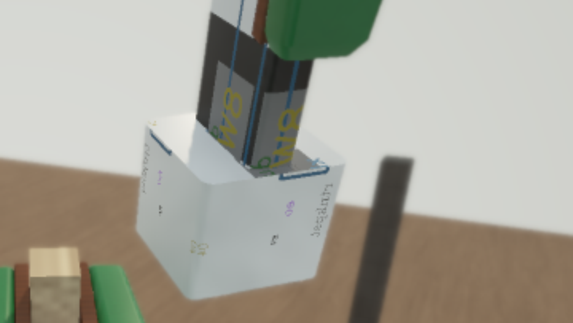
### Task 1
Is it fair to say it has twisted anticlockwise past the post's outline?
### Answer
Yes
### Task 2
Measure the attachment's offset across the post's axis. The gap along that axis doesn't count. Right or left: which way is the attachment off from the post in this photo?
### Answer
It's off to the right.
